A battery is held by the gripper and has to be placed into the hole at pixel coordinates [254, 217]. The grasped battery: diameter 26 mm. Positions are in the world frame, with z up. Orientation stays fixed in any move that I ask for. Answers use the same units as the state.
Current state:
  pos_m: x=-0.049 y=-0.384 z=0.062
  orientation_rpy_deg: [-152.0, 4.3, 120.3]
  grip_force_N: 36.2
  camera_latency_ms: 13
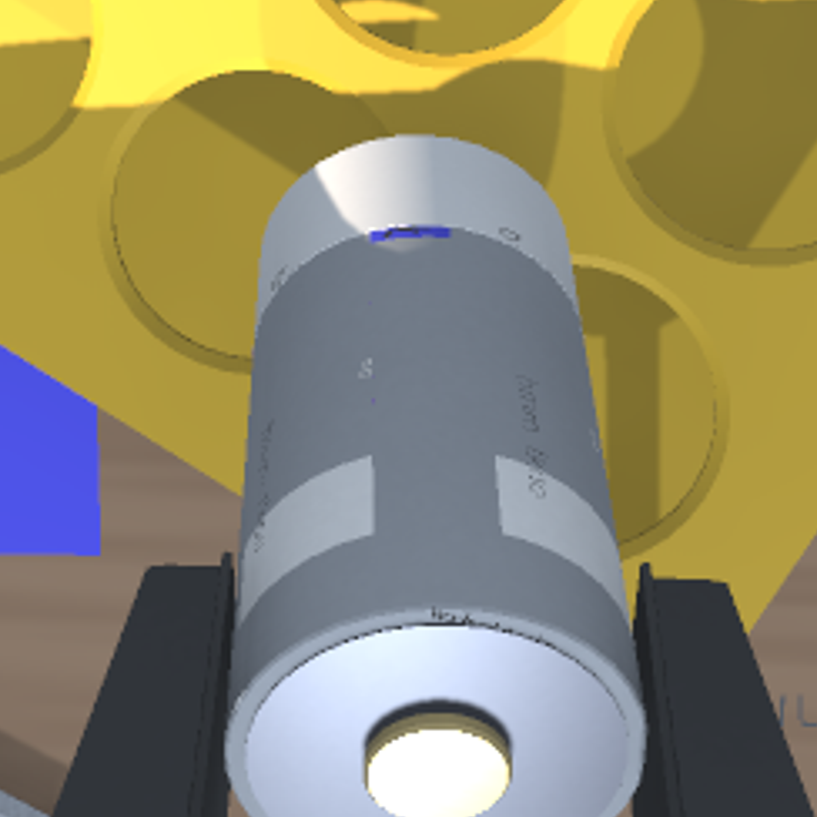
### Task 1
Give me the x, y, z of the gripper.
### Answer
x=-0.049 y=-0.384 z=0.062
